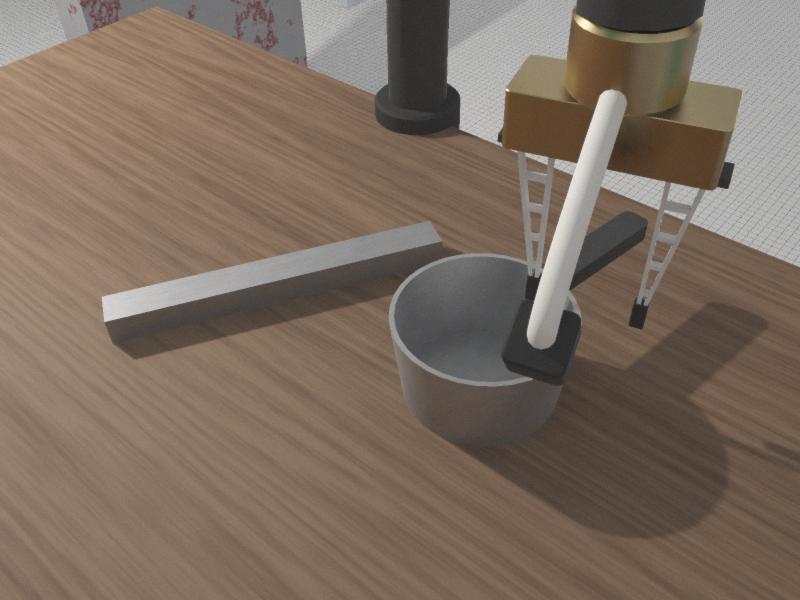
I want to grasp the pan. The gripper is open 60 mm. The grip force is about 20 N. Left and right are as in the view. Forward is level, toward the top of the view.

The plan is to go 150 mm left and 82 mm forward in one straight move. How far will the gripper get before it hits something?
About 36 mm
